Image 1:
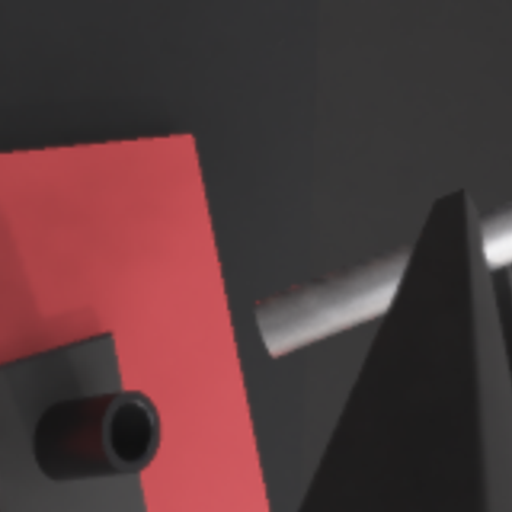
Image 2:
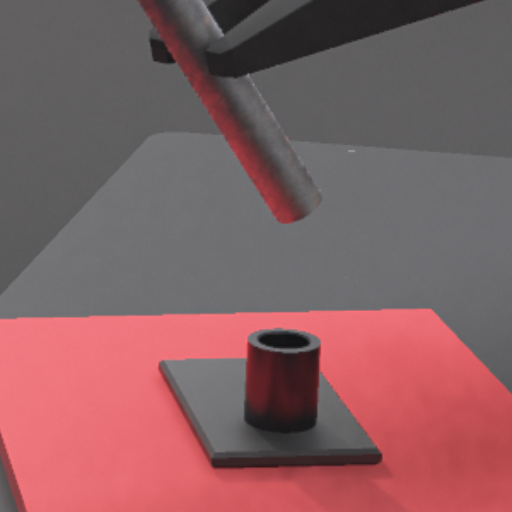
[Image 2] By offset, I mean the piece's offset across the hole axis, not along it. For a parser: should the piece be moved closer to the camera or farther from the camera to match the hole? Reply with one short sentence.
It should be moved farther from the camera.
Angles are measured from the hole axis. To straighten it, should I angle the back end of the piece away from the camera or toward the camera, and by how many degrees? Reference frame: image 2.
Away from the camera, 18 degrees
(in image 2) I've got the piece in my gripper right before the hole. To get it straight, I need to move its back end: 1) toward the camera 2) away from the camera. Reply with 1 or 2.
2
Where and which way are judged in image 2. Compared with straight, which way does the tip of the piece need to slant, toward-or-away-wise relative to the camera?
Toward the camera
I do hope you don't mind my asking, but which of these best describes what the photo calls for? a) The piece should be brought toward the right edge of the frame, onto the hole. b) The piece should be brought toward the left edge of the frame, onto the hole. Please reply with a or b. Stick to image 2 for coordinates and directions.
b
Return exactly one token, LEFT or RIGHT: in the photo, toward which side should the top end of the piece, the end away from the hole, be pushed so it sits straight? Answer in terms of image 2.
RIGHT
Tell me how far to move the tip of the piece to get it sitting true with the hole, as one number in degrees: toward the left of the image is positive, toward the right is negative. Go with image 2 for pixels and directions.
29°
